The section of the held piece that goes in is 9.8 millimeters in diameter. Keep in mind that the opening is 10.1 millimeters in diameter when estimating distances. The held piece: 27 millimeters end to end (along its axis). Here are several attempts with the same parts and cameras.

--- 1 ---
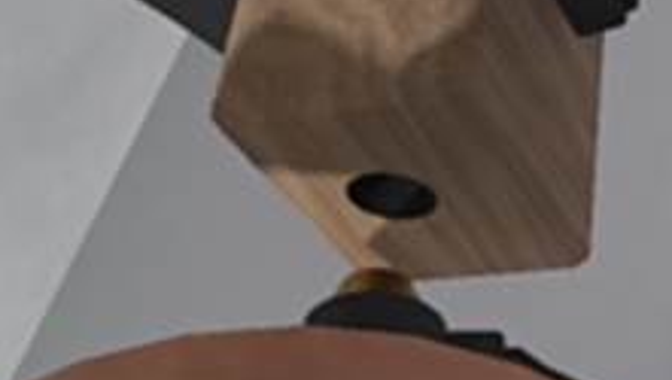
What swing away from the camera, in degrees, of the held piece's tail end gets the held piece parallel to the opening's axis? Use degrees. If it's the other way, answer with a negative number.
10
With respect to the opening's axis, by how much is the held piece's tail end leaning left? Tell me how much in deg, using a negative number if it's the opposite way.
-5
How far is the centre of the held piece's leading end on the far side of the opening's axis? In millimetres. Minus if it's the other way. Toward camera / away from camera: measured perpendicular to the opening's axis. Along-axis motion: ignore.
5
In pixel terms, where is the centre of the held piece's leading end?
[377, 288]
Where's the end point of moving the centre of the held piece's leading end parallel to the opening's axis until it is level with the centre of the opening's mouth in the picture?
[387, 220]
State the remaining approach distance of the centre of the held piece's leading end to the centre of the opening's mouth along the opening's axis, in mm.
8 mm

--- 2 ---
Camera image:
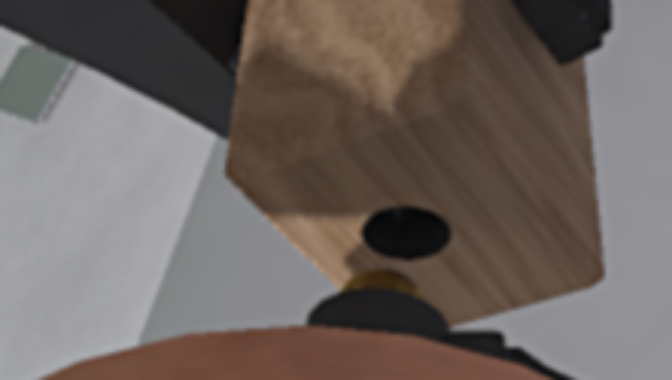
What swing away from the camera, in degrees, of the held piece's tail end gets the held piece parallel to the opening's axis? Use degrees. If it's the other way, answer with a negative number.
3
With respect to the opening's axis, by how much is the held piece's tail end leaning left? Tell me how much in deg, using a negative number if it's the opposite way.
3
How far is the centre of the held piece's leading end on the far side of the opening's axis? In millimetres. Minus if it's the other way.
0
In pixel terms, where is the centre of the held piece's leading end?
[382, 290]
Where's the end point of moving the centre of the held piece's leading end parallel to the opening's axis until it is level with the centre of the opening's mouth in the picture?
[384, 234]
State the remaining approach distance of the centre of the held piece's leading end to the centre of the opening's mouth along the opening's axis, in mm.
8 mm

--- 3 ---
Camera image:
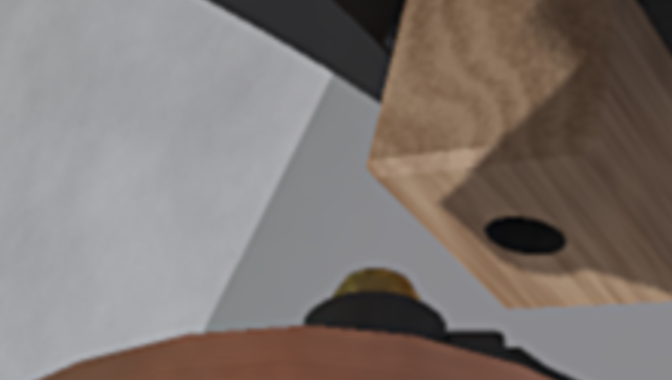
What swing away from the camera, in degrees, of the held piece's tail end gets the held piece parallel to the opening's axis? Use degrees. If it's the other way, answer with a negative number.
11
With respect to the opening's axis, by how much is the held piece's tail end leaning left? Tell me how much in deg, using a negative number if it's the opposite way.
-9
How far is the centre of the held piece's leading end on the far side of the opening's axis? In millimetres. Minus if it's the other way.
-12
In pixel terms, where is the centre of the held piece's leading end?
[377, 288]
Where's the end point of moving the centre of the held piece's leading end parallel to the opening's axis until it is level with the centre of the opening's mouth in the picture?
[405, 164]
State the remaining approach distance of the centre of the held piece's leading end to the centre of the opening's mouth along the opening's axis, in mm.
16 mm

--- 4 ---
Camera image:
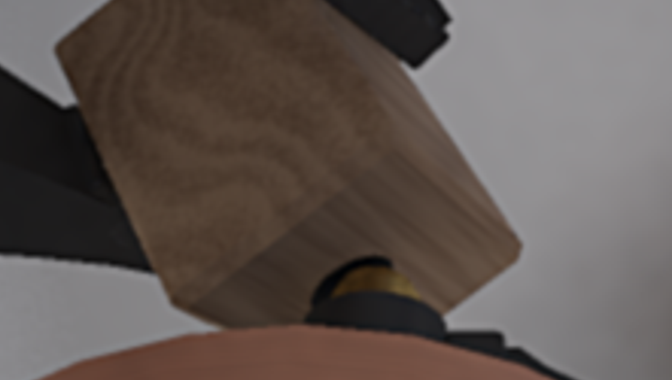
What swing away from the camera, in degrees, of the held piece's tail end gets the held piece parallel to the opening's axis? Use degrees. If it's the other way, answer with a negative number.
10
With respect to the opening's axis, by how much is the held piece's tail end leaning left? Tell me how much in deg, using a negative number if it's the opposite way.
26
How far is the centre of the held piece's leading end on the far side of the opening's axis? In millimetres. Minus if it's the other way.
-3
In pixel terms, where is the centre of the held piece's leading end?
[377, 288]
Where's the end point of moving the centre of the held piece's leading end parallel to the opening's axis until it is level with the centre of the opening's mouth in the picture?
[363, 265]
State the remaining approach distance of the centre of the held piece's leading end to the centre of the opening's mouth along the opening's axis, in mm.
3 mm

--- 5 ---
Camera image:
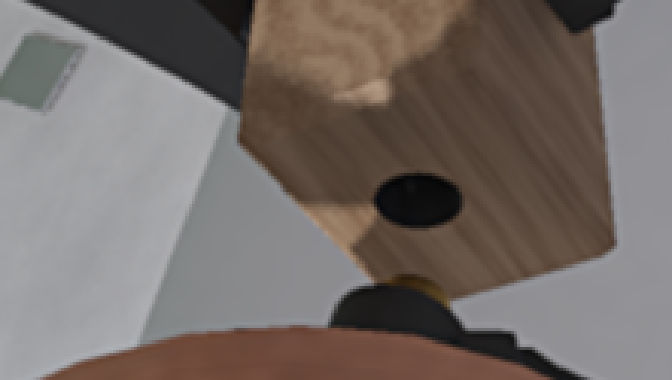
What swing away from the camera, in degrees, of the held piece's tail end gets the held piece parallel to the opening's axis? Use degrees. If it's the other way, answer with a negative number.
9
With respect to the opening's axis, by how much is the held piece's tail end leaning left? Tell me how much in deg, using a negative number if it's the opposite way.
15
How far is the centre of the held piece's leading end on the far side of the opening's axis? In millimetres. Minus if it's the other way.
4
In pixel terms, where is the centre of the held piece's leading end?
[416, 299]
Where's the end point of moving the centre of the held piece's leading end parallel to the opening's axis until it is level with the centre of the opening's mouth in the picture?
[417, 222]
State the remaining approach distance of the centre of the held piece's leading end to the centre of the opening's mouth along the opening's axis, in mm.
11 mm

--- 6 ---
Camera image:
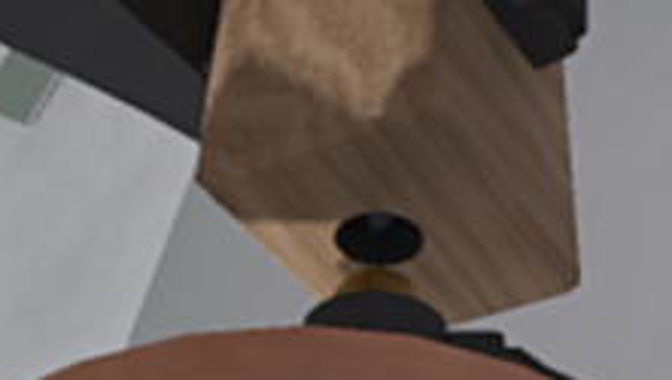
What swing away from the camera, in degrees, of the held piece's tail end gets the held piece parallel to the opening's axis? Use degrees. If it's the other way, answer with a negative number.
0
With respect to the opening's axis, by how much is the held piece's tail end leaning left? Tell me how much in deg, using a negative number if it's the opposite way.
0
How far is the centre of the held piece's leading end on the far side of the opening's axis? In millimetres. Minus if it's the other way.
0
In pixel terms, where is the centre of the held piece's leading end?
[377, 288]
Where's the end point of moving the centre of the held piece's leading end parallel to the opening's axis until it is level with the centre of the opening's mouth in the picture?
[379, 239]
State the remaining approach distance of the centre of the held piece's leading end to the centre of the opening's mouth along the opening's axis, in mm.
6 mm

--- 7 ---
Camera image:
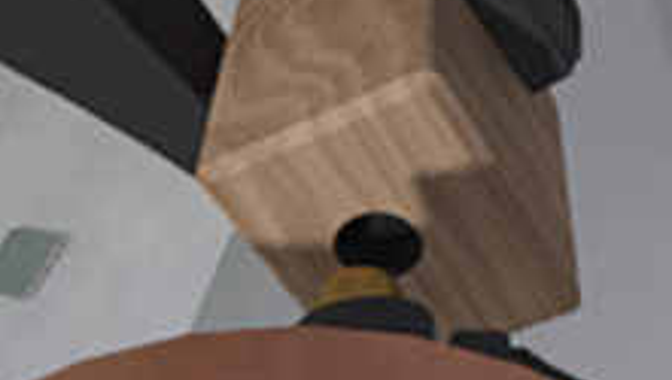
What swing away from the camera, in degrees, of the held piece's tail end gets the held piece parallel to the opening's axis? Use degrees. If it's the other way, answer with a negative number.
-16
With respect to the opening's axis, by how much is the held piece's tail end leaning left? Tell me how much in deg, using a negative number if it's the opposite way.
-9
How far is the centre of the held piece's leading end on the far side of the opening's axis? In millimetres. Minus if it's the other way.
0
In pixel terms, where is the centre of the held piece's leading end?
[357, 286]
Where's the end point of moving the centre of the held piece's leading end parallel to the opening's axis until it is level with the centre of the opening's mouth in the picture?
[360, 244]
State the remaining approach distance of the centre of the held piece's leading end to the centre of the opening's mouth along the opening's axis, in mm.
7 mm
